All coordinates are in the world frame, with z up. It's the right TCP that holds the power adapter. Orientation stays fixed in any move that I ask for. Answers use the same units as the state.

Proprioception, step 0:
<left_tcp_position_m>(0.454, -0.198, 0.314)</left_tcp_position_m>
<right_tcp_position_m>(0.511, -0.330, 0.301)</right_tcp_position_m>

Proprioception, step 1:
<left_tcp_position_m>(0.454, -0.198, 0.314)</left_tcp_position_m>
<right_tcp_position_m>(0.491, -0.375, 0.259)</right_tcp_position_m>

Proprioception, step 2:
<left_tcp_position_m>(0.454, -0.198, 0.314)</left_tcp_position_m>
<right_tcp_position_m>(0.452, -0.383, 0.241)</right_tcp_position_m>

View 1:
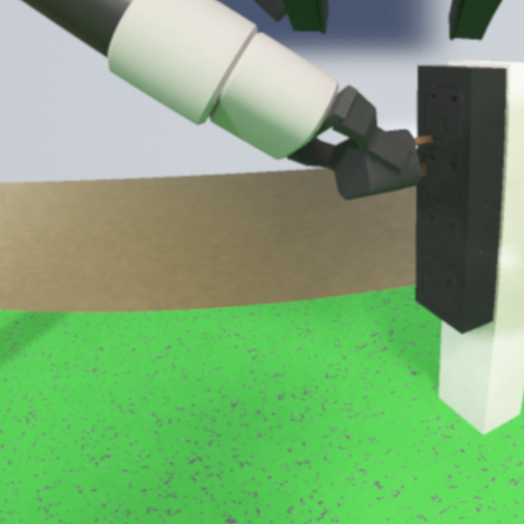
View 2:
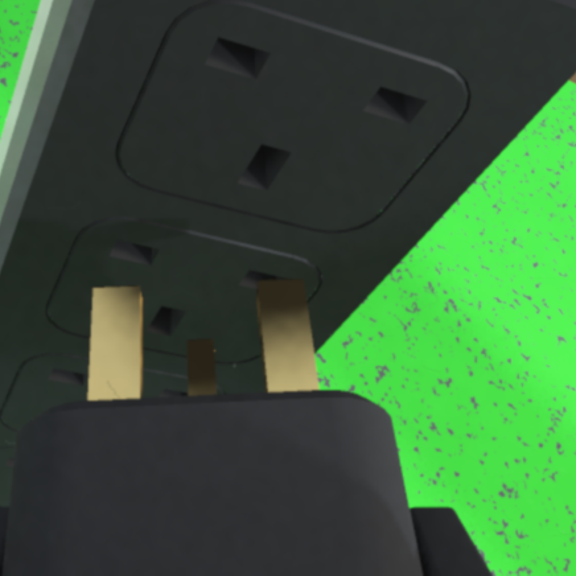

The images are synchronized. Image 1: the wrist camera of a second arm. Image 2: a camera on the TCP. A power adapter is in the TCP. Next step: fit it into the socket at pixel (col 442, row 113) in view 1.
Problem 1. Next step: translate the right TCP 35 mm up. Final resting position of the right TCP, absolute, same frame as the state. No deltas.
(0.452, -0.383, 0.276)
